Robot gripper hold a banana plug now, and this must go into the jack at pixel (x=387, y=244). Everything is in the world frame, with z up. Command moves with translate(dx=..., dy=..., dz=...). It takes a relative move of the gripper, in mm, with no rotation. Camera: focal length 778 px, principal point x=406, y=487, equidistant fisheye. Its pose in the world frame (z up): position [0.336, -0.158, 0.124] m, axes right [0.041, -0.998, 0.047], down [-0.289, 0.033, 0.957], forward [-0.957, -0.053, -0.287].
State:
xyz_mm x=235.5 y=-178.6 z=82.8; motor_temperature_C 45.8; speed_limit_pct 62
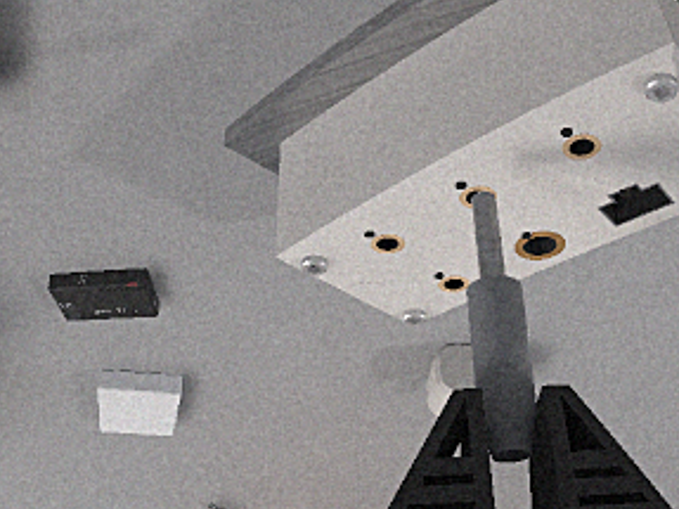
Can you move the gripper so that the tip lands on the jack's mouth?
translate(dx=-24.9, dy=14.6, dz=-7.8)
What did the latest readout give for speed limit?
62%
